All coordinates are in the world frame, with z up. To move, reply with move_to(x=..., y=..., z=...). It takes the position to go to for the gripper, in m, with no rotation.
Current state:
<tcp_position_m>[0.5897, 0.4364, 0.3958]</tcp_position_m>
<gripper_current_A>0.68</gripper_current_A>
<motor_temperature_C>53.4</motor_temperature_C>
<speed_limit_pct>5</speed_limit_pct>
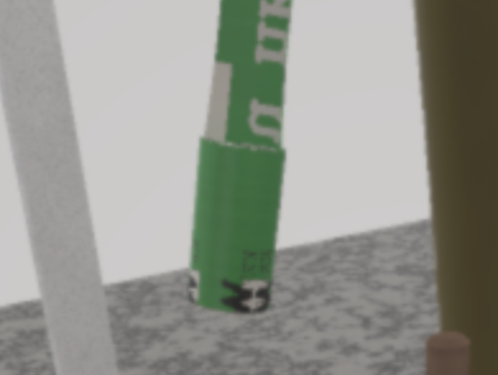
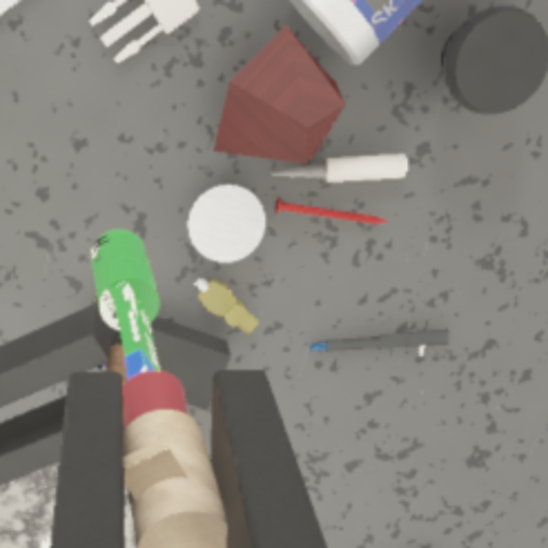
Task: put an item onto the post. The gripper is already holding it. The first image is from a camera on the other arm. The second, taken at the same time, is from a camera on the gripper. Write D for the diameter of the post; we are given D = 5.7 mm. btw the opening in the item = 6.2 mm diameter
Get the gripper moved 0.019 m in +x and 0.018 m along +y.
move_to(x=0.6087, y=0.4544, z=0.3958)
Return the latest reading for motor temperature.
53.4 C
